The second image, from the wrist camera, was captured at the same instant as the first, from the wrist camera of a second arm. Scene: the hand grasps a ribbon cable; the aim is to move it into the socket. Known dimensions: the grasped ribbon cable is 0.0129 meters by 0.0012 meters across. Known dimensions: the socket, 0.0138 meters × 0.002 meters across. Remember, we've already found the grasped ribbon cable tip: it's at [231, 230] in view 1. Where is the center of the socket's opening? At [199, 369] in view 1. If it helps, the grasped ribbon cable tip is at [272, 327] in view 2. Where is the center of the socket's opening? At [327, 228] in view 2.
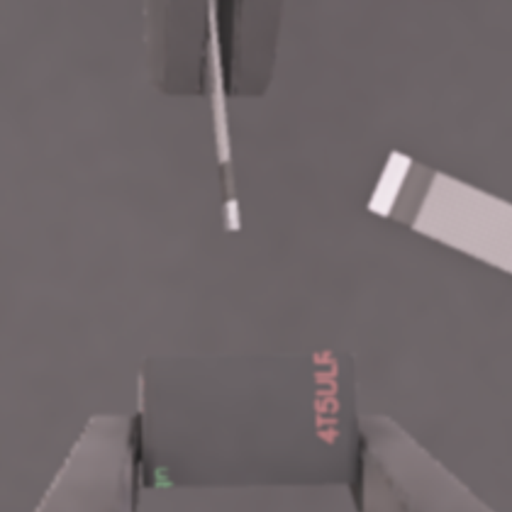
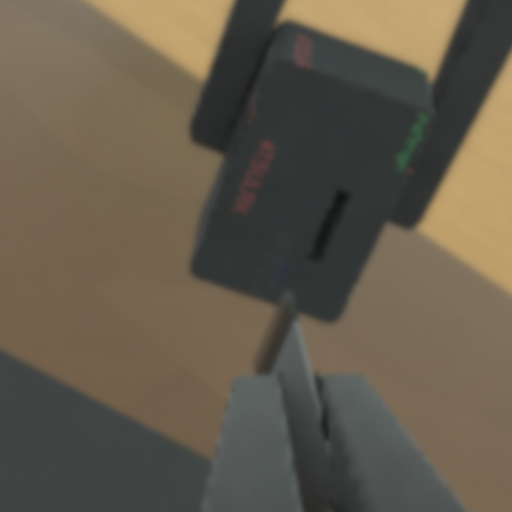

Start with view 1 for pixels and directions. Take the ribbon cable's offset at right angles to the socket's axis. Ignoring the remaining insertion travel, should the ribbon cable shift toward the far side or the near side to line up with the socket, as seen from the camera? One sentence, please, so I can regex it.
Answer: It should shift toward the near side.
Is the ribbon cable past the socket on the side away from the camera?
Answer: Yes
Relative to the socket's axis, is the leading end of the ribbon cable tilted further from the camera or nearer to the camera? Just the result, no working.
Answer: Further
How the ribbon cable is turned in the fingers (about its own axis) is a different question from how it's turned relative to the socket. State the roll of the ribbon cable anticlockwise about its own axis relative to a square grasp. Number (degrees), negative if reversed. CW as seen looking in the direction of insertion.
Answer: -22
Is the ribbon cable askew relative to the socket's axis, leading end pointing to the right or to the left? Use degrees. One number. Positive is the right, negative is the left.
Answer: 5
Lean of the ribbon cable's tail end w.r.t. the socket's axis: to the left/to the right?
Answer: Left
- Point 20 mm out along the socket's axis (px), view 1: [196, 229]
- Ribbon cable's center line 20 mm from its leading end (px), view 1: [217, 96]
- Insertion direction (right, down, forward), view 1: [0.02, 0.99, -0.16]
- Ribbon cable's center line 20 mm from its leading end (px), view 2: [287, 394]
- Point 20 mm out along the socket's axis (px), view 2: [326, 295]
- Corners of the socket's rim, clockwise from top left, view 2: [338, 190], [350, 194], [318, 264], [306, 260]
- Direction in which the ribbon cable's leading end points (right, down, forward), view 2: [-0.09, -0.37, 0.92]
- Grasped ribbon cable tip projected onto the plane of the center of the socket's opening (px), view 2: [277, 254]
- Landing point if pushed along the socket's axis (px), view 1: [235, 372]
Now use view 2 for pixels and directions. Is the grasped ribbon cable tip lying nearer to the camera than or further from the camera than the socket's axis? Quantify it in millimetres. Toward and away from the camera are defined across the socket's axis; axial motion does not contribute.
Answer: Further, 5.4 mm
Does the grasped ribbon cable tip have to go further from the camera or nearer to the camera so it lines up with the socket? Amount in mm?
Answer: Nearer, 5.4 mm
